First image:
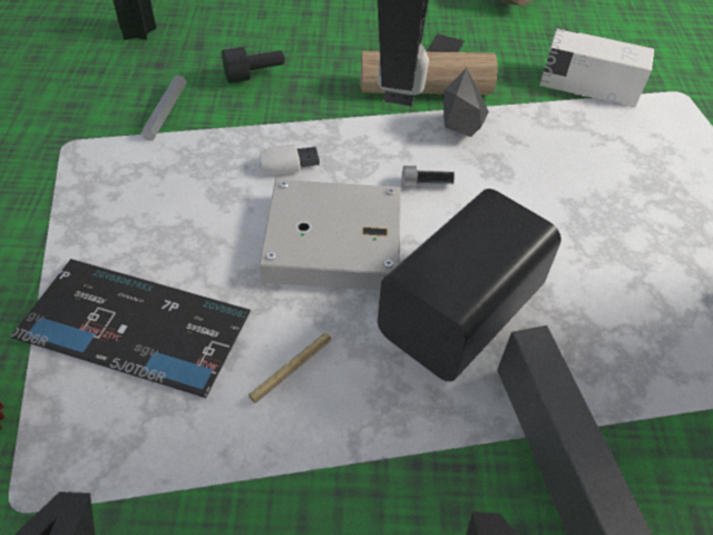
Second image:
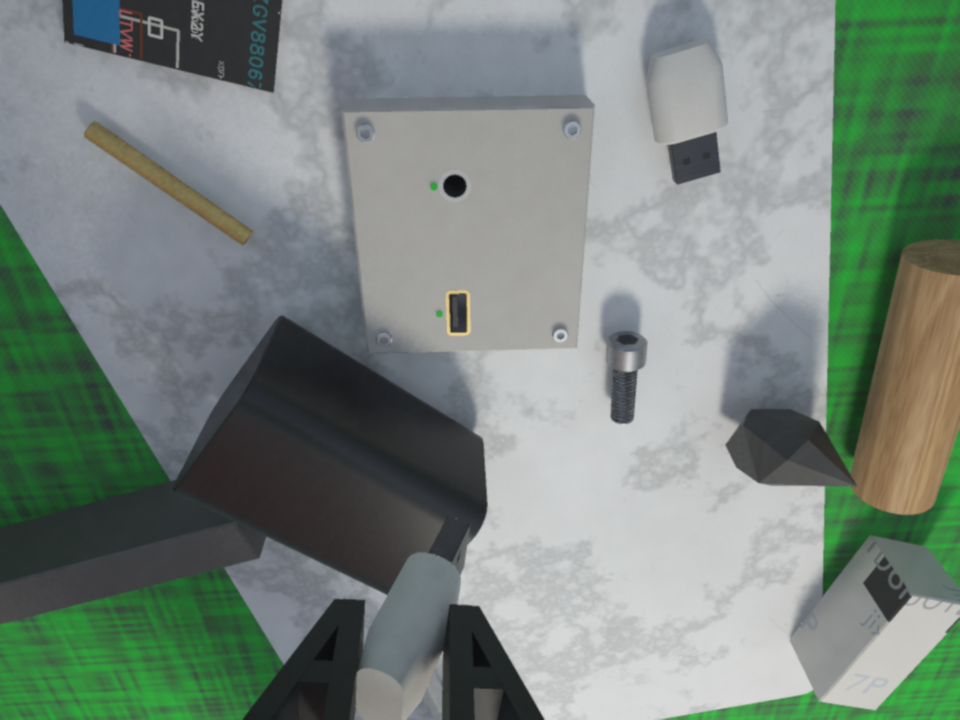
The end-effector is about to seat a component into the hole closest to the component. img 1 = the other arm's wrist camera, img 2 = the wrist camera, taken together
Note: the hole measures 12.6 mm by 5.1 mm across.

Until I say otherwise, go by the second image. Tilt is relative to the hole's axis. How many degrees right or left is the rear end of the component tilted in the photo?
20° left.
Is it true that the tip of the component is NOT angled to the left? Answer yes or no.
yes
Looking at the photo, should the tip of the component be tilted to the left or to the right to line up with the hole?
To the left.
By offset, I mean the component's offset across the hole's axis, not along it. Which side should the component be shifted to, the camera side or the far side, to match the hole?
The camera side, 5.2 mm.
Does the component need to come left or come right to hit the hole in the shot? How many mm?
Right, 1.2 mm
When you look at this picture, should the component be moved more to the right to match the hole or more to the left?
right
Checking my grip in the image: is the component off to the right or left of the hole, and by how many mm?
Left, 1.2 mm
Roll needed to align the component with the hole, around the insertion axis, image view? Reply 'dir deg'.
ccw 7
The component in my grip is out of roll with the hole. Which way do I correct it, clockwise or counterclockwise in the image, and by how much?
Counterclockwise, by 7°.
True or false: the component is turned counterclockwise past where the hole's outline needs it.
False
